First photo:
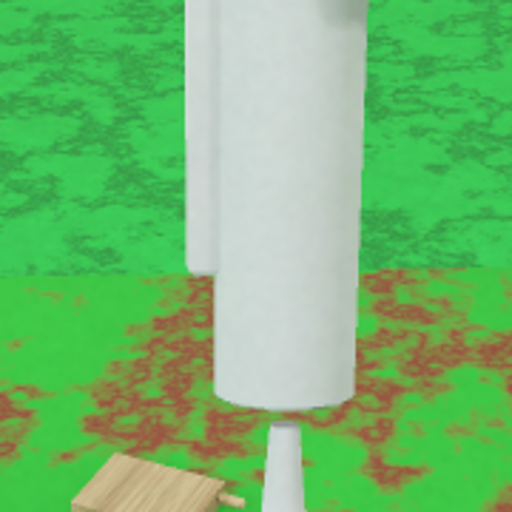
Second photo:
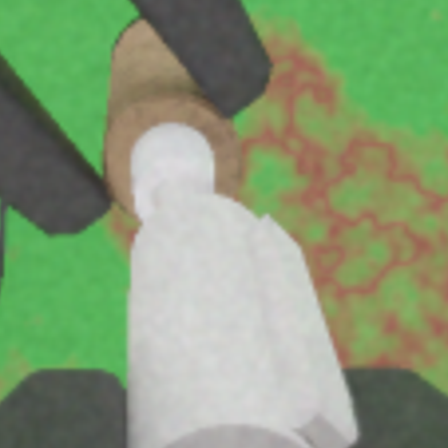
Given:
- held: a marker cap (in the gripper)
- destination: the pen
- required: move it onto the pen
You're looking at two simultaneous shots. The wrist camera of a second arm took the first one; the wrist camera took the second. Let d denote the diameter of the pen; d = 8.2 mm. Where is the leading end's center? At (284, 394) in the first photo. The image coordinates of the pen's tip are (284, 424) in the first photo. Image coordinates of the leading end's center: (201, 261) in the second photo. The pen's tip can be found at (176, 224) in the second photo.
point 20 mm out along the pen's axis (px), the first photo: (288, 181)
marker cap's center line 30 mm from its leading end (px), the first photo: (290, 25)
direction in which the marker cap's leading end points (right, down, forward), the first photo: [0.00, 0.95, 0.31]
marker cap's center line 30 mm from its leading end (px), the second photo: (216, 385)
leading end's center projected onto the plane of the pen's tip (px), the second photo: (200, 256)
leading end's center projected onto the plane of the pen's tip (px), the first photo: (283, 414)
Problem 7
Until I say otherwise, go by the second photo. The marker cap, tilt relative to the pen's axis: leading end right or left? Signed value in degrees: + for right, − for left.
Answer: 0.0
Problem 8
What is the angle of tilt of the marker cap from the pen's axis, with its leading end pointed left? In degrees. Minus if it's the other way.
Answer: 0.0
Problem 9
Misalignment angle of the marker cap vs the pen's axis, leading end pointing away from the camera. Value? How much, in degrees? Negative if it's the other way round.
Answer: -0.3
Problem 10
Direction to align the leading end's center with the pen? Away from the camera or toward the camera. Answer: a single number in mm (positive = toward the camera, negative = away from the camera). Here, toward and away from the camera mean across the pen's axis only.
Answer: +3.0
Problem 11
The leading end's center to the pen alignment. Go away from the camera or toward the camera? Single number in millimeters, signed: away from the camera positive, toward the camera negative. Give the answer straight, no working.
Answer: -3.0
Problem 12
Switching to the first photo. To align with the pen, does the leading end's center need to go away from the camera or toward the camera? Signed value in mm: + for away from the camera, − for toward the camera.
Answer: -3.5
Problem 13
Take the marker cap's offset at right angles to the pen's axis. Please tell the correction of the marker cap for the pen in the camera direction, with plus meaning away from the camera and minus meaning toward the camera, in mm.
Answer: -3.5 mm
